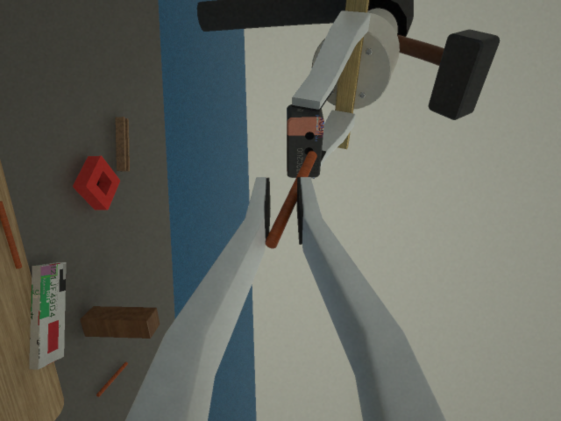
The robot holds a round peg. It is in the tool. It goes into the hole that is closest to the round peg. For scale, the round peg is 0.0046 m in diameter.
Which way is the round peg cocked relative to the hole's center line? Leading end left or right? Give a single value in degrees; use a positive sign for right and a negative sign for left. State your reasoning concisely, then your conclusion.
Leading end at [312, 154]
50 mm back along its center line: [279, 224]
If it were straight, that would be at [321, 228]
The difference has a component of 41.3 px left
At about 2.61 px/mm, that's 41.3 / 2.61 = 15.8 mm
Its tail end leans asin(15.8 / 50) = 18° that way, so its leading end points right
So: 18

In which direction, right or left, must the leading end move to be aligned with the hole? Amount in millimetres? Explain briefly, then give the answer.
Leading end at [312, 154], hole at [309, 135]
Gap along the axis ≈ 19.9 mm
Pushed straight in, it lands at [309, 134]
Its miss has a component of 0.4 px right
Scale that way ≈ 1.89 px/mm
Offset = 0.4 / 1.89 = 0.2 mm
So: left, 0.2 mm

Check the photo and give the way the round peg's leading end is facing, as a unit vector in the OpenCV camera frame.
[0.31, -0.65, 0.69]
